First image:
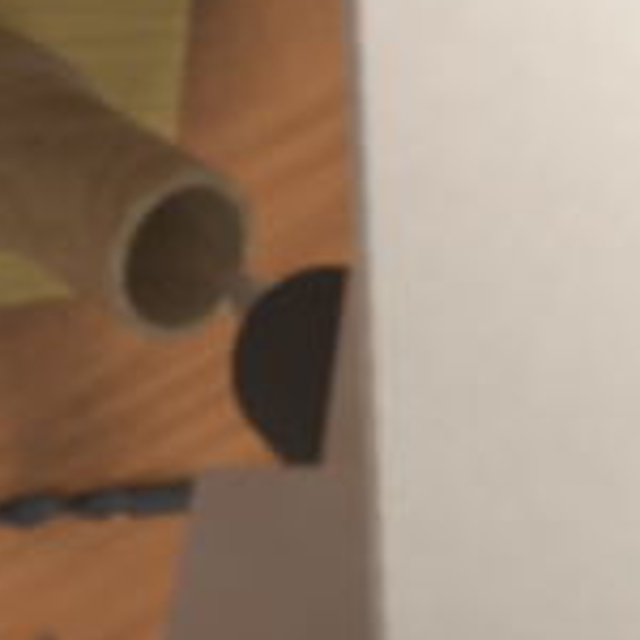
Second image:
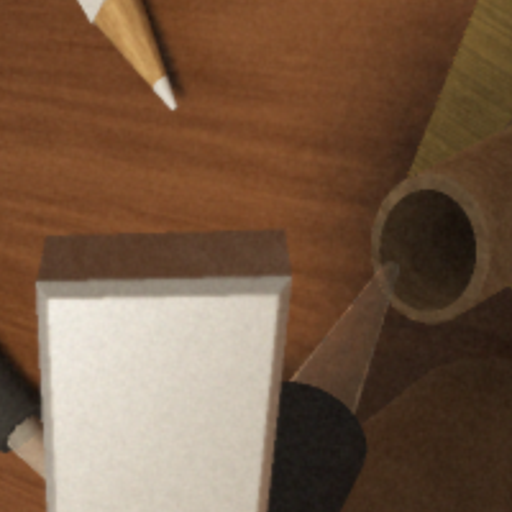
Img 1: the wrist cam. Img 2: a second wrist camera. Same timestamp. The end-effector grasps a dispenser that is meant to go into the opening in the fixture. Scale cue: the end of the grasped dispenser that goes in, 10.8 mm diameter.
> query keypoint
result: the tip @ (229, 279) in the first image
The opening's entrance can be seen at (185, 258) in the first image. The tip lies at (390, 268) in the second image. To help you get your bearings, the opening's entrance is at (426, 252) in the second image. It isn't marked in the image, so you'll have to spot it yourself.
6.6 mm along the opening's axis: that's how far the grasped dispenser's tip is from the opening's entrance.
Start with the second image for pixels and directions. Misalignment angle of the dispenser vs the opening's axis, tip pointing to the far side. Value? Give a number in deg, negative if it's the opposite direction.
+5.7
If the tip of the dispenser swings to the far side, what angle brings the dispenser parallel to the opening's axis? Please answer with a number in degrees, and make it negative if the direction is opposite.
-5.7
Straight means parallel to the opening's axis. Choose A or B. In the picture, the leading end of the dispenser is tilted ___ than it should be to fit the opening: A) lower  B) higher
B
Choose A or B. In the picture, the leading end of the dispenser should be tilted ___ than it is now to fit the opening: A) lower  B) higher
A
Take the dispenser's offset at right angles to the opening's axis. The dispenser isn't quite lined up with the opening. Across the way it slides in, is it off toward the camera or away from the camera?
away
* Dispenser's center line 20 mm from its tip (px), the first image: (285, 329)
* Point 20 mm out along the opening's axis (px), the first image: (304, 335)
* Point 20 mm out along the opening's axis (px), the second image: (330, 305)
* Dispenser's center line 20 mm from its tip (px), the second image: (335, 373)
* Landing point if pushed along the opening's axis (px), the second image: (421, 251)
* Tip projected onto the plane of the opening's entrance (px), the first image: (191, 255)
